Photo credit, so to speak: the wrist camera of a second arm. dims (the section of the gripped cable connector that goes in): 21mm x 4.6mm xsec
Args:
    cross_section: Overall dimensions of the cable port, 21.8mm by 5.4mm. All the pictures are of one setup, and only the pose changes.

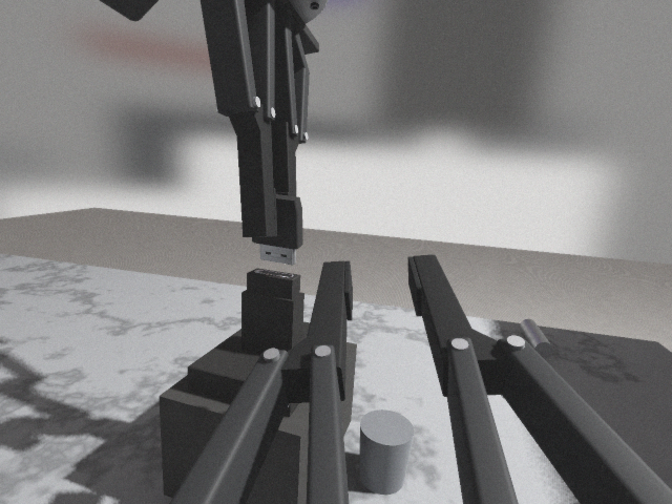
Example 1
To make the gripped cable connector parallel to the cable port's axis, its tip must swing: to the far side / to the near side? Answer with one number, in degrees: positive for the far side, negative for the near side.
-10
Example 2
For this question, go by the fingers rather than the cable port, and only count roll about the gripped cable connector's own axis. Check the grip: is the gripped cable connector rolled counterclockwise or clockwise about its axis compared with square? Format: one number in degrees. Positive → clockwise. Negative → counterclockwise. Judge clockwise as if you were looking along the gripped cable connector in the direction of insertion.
-1
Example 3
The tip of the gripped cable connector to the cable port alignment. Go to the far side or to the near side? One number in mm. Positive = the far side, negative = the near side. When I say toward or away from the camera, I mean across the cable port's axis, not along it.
1.2
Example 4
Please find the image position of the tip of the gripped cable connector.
x=278, y=260
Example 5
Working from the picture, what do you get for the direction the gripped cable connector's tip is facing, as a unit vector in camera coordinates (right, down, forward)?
[-0.03, 0.91, 0.40]

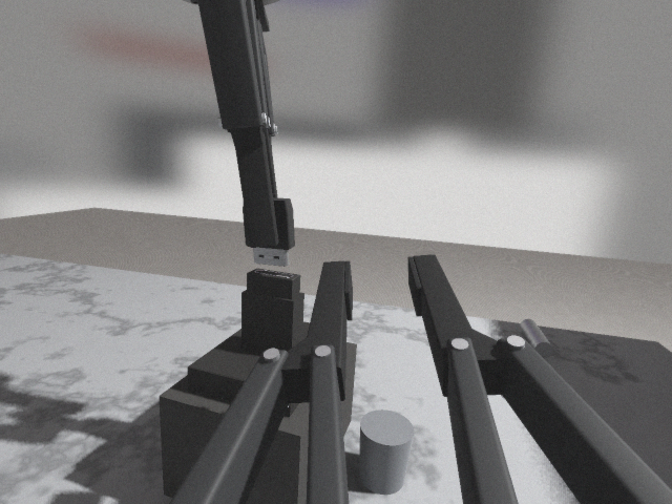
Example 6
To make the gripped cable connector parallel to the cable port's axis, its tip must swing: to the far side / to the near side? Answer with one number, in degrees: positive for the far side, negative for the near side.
-4
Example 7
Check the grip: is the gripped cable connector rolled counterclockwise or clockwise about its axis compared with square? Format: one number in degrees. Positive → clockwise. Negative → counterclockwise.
22
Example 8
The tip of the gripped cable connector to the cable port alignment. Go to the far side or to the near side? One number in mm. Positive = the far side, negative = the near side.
-2.0
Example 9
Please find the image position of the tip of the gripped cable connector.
x=271, y=263
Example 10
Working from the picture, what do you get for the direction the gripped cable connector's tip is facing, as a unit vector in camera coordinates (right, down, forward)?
[0.02, 0.95, 0.30]

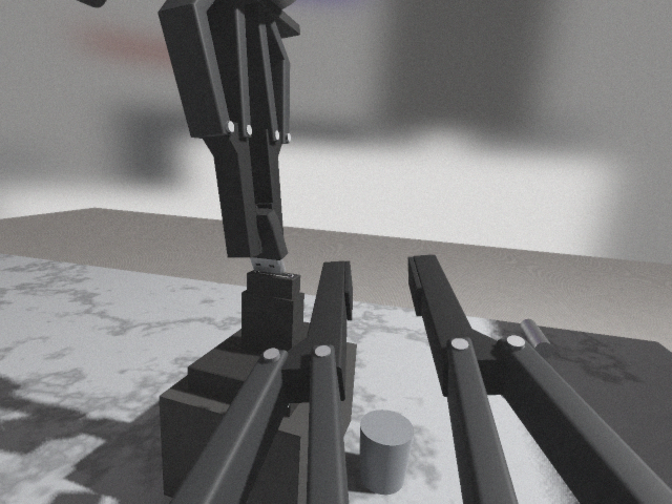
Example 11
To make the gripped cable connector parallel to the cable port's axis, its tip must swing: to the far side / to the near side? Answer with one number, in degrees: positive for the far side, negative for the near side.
-15
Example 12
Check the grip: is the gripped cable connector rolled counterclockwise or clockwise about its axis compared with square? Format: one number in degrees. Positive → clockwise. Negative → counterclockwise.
10
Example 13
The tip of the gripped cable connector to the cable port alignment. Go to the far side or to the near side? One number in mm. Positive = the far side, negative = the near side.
-1.1
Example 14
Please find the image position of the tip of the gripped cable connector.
x=269, y=270
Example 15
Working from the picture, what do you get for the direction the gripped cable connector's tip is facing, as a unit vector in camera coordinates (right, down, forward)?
[0.18, 0.85, 0.50]

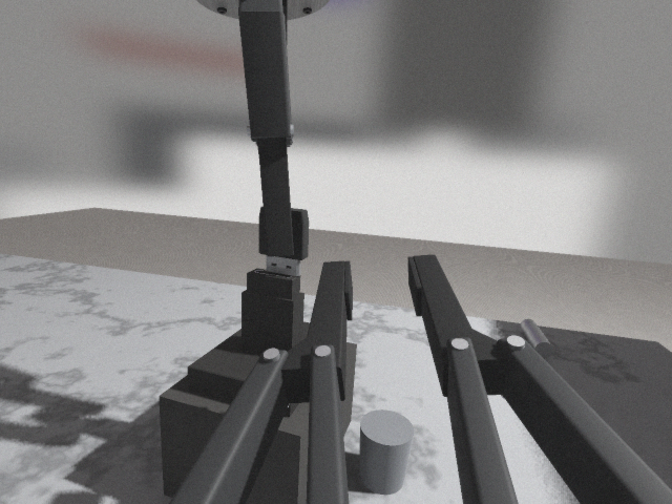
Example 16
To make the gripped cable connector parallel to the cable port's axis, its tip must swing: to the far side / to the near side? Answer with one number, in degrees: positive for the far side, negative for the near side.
-3
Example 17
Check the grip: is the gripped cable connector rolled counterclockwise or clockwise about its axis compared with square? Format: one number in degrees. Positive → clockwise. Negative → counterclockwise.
27
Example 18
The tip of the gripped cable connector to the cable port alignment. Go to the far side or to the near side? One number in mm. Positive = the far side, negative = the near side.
-0.7
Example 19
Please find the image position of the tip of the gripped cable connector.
x=283, y=272
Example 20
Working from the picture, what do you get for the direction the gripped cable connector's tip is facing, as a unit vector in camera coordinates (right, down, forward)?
[-0.05, 0.96, 0.27]
